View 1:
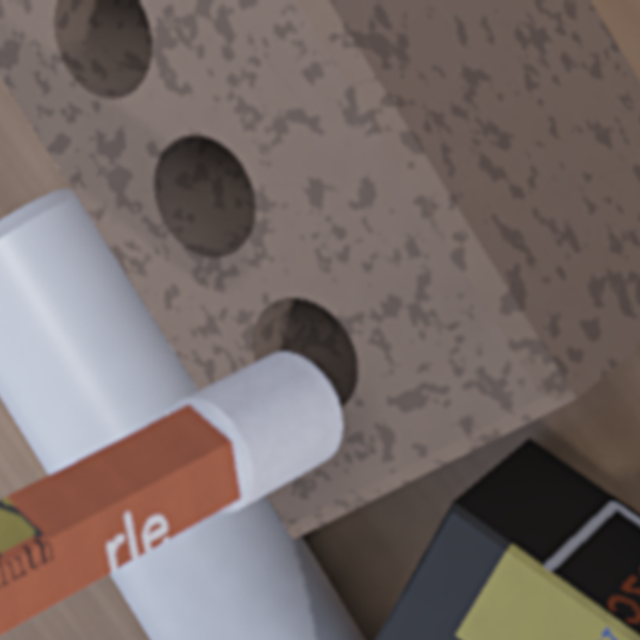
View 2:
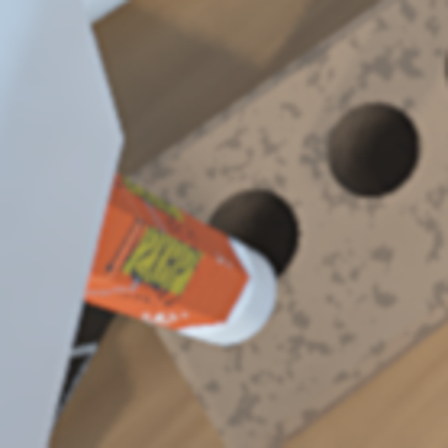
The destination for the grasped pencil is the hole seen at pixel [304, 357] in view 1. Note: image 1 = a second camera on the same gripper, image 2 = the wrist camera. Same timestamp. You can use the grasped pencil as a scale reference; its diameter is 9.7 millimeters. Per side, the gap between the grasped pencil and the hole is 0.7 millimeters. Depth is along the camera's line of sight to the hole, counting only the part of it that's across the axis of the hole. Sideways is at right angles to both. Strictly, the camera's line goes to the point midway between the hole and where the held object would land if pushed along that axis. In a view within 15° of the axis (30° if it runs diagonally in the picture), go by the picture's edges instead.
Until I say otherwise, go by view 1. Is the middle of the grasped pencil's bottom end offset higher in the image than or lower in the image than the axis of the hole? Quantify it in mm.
3.3 mm lower

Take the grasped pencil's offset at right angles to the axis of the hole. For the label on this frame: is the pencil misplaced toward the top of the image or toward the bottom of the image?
Bottom

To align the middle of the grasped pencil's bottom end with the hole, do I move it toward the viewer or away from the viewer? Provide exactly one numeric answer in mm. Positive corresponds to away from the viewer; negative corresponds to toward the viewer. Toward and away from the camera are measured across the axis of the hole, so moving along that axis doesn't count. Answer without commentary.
5.0

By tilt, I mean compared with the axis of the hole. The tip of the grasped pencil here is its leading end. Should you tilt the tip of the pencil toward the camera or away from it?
away

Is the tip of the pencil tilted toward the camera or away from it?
toward

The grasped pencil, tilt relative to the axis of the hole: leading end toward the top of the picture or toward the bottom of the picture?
down

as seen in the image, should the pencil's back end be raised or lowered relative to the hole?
it should be lowered.
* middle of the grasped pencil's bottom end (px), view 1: [304, 404]
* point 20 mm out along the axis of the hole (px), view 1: [166, 447]
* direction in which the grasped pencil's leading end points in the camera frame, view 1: [0.75, -0.41, 0.53]
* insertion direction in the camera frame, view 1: [0.65, -0.44, 0.63]
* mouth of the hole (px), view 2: [252, 237]
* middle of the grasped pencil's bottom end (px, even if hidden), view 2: [232, 296]
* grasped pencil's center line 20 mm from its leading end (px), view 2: [182, 274]
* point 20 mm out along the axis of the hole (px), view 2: [206, 239]
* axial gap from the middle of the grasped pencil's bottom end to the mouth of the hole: 9.0 mm
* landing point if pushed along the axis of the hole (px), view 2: [251, 292]
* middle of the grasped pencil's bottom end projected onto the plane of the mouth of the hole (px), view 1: [362, 364]

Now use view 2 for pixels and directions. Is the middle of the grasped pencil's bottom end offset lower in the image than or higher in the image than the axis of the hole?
lower

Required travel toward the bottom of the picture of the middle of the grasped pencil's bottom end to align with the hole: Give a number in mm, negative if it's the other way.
-6.0
